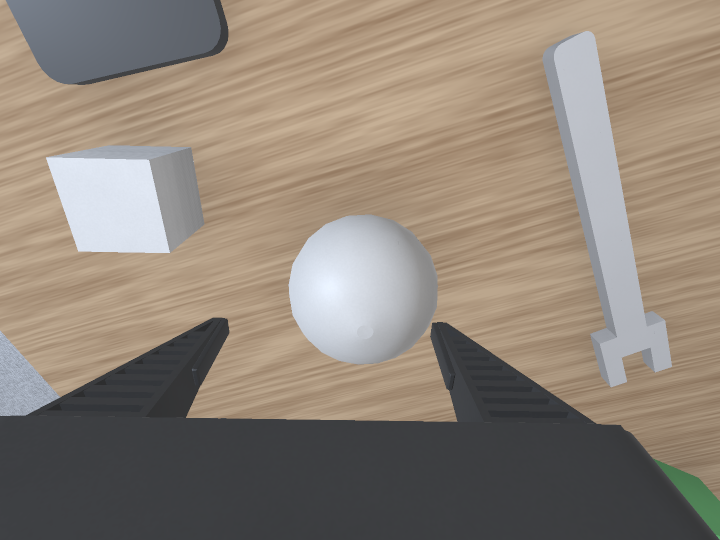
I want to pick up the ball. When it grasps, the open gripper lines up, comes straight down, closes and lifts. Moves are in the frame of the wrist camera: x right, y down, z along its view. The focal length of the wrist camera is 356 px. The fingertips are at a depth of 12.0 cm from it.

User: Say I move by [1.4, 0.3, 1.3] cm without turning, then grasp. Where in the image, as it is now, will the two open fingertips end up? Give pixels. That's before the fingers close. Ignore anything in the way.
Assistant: [280, 327] and [461, 331]

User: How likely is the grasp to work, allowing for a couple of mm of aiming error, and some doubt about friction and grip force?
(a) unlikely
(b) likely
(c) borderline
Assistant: a

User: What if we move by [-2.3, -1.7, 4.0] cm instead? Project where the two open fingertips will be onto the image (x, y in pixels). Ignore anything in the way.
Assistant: [211, 274] and [363, 278]

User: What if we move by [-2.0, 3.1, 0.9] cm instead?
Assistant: [183, 406] and [371, 409]

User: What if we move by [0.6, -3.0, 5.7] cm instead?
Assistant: [283, 245] and [420, 249]

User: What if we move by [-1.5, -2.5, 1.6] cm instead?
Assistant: [205, 253] and [384, 257]
